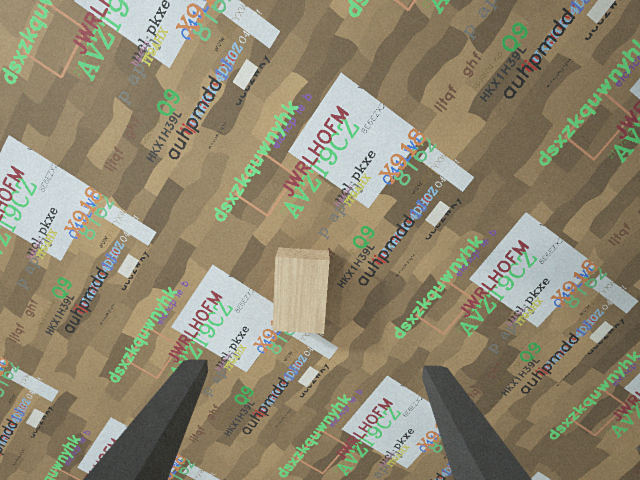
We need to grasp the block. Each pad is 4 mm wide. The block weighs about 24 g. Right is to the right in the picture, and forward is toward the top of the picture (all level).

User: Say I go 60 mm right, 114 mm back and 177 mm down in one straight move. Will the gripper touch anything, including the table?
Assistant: No
